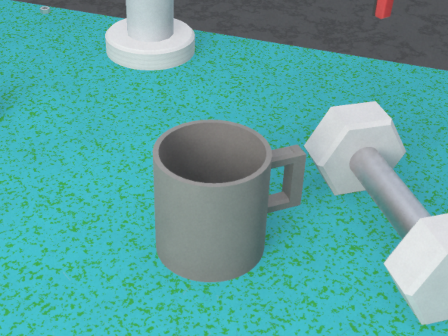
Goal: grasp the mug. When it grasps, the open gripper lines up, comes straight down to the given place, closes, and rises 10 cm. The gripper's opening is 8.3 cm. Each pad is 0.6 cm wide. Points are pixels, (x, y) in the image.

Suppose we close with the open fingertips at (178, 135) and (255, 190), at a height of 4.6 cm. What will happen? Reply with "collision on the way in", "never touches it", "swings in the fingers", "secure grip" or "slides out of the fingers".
collision on the way in
